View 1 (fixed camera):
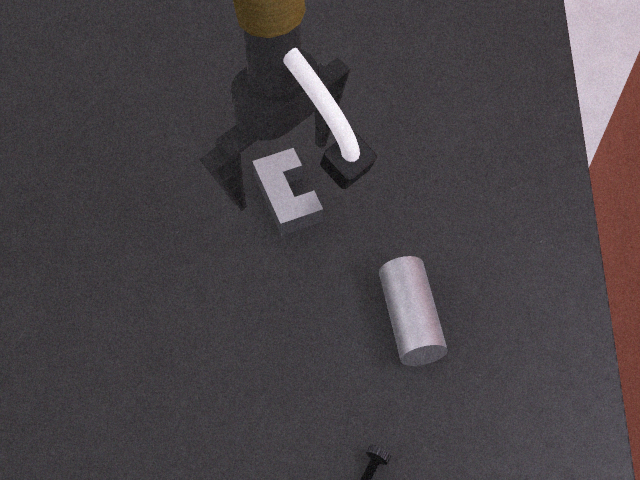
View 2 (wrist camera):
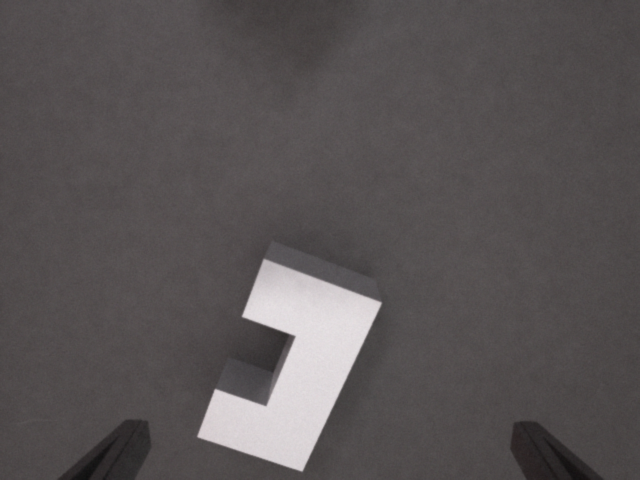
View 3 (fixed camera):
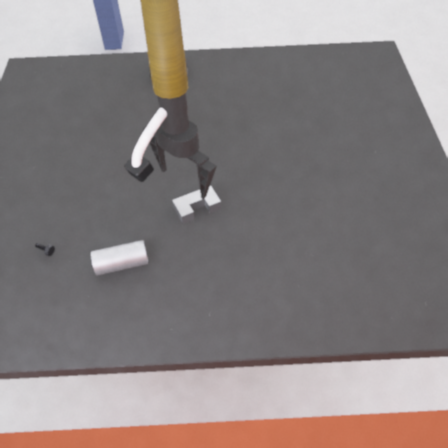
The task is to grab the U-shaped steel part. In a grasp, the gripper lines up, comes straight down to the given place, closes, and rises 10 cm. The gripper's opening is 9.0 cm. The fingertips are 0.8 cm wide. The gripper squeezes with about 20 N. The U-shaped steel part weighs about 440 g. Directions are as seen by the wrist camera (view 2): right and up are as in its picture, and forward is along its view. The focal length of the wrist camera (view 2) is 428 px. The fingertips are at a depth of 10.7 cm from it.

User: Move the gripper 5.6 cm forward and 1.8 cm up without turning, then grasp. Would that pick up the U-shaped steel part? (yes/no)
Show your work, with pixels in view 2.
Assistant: Open fingertips: [207, 320] and [444, 320]
Their height above the table: 0.7 cm
Way in: clear.
The fingers overlap it by 1.5 cm from their tips.
Width at the pads: 2.7 cm
Once gripped, the pads press on it about 20° from head-on.
Weight: about 440 g
Center of mass: [293, 359], 1.8 cm horizontally from the middle of where it's gripped
The pads can hold that.
Answer: yes
